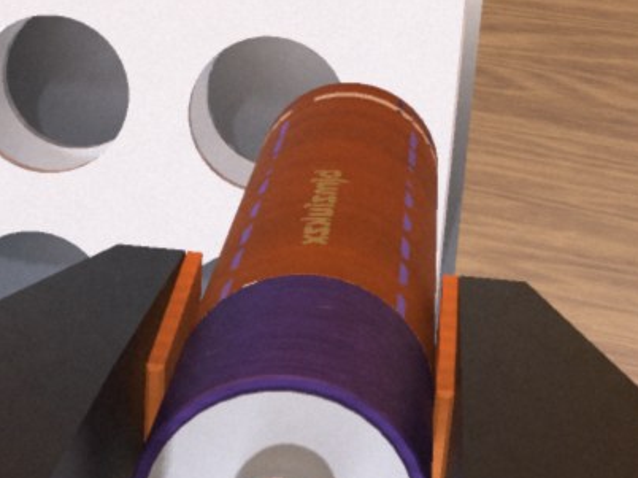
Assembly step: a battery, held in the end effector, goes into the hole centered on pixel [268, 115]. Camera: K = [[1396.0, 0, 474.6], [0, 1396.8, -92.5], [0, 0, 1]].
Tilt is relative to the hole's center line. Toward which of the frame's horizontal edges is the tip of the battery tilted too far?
Toward the top edge
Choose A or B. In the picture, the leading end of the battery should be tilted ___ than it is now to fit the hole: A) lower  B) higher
A
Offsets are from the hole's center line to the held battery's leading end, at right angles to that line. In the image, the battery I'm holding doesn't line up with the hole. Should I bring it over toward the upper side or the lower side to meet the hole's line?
upper
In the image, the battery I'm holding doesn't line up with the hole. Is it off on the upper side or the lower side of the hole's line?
lower
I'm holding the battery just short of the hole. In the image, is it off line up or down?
down
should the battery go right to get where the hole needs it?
no
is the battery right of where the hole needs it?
yes
